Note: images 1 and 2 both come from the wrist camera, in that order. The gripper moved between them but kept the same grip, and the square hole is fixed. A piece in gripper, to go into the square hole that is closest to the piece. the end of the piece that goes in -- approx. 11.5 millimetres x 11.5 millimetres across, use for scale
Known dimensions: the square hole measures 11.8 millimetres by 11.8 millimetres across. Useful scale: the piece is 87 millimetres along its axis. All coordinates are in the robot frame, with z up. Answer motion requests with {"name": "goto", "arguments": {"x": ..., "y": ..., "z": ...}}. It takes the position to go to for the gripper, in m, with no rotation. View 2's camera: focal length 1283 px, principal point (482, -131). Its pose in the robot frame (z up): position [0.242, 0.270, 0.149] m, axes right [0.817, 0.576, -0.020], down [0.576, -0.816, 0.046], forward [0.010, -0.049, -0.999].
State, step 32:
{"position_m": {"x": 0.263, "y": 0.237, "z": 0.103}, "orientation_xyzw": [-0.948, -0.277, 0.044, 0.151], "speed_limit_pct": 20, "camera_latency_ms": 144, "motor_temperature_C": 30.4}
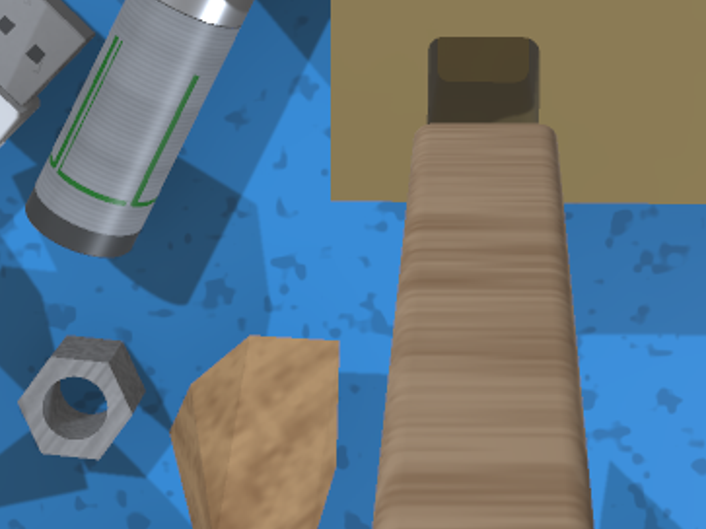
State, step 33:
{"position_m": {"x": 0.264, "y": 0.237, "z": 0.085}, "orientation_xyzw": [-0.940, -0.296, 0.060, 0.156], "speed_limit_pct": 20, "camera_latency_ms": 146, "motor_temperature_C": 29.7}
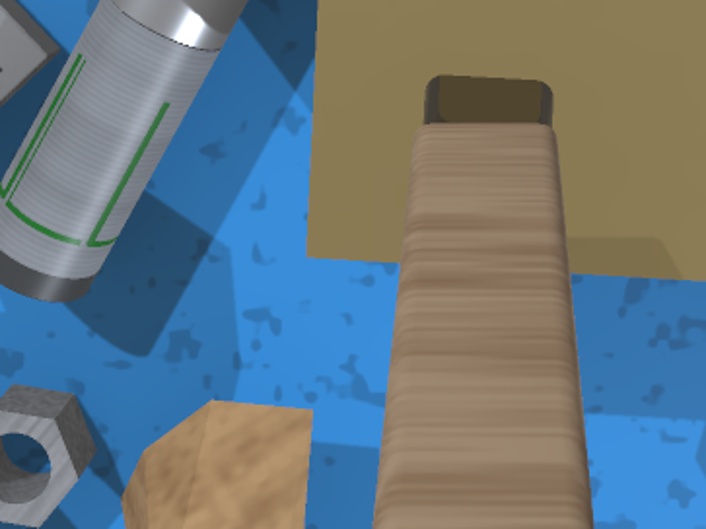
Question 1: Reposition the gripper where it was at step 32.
{"name": "goto", "arguments": {"x": 0.263, "y": 0.237, "z": 0.103}}
